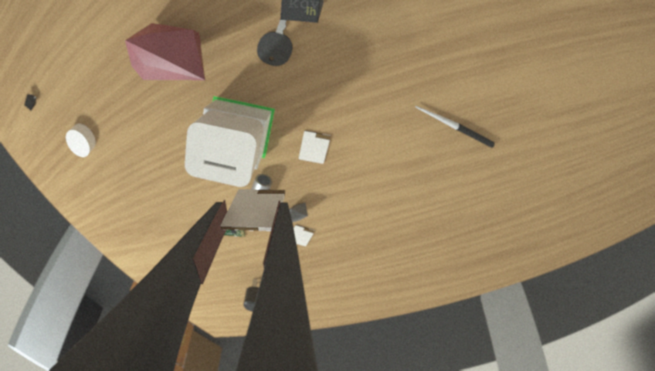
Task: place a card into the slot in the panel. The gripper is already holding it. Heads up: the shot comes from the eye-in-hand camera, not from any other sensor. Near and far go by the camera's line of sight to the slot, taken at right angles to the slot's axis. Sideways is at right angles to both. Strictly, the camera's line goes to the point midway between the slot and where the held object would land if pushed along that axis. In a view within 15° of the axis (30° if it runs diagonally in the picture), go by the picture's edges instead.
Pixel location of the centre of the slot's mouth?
(220, 165)
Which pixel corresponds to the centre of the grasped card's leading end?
(261, 191)
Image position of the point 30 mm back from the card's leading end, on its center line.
(248, 225)
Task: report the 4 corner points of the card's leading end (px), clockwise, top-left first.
(238, 189), (285, 189), (285, 193), (239, 192)
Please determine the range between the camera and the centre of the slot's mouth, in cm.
22.7 cm
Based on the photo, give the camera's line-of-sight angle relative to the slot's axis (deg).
29°
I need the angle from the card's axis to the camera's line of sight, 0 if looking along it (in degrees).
31°
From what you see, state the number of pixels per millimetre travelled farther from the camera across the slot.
1.2
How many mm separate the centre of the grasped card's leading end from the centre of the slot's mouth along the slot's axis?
63.2 mm
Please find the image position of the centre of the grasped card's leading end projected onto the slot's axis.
(190, 213)
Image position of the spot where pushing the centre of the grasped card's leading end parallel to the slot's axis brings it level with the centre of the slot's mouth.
(275, 146)
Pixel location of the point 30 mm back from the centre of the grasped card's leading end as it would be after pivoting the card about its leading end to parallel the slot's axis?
(251, 225)
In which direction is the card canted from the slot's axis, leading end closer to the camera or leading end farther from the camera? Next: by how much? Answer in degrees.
closer, 1°
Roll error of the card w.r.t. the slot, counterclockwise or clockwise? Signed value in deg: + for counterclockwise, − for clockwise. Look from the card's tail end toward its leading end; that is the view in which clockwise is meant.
+15
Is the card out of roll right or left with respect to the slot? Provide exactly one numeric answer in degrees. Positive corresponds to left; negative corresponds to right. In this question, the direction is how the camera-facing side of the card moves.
+15
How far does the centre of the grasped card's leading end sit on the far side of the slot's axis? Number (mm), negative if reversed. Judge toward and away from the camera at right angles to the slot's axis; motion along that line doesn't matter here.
-32.6
